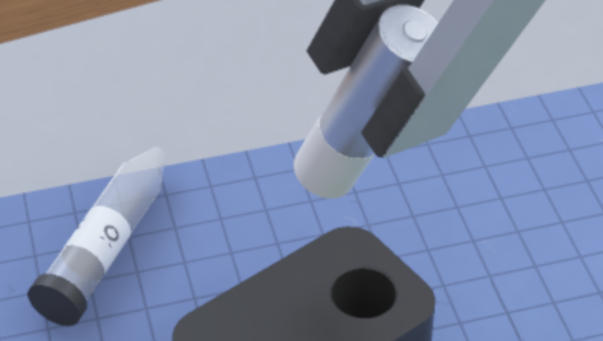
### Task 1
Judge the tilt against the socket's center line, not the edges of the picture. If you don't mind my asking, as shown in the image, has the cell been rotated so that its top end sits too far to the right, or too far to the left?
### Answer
Its top end sits 20° too far to the right.
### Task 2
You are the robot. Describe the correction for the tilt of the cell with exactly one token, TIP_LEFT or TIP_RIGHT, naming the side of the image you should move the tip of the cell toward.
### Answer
TIP_RIGHT
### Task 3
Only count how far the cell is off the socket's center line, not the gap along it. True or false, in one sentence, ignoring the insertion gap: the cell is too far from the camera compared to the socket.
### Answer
True, it is too far from the camera.
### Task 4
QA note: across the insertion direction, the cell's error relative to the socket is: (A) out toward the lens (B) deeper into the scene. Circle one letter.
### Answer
B
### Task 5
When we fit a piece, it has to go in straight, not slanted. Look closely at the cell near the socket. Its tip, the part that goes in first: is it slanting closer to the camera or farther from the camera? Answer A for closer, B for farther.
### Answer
B
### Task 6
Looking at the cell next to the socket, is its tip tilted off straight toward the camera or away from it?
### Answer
Its tip is tilted off away from the camera.
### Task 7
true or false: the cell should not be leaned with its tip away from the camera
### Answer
true
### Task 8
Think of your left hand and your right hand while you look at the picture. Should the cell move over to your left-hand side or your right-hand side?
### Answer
It should move over to the right-hand side.
